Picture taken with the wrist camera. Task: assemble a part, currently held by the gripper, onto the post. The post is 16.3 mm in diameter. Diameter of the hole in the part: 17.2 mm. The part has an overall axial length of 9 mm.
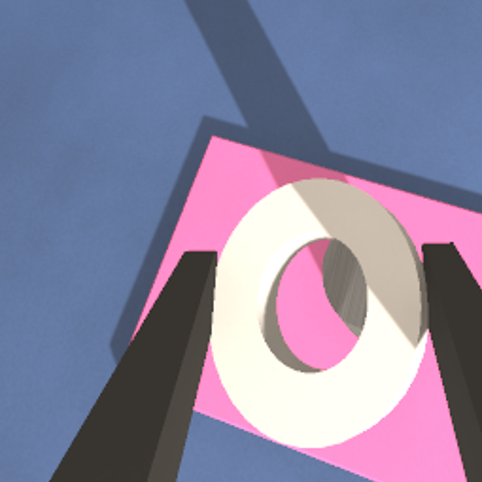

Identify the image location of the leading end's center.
(327, 301)
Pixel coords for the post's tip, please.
(368, 270)
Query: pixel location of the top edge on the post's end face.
(367, 217)
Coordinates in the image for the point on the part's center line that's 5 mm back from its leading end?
(319, 300)
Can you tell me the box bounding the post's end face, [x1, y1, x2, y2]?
[322, 218, 416, 328]
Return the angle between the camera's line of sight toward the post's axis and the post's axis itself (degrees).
6.6°
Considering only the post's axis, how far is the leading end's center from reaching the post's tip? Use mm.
Can't tell exactly from nearly end-on: probably 0 to 9 mm. A look from the side would settle it.
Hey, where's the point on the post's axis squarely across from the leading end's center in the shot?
(368, 266)
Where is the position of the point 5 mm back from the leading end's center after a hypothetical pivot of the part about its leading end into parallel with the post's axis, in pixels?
(325, 298)
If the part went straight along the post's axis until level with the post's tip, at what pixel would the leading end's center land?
(330, 304)
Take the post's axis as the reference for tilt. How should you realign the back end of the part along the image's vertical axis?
Tilt it up
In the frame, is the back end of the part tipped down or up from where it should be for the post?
down
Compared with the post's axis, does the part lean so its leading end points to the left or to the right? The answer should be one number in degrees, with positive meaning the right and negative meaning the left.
10.8
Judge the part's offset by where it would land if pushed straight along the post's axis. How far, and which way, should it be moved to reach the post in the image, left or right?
6.6 mm right
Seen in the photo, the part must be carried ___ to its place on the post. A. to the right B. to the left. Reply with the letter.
A
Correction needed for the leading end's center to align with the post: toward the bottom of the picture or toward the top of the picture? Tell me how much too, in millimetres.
up, 4.7 mm
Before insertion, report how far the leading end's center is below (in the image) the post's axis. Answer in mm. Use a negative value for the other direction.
4.7
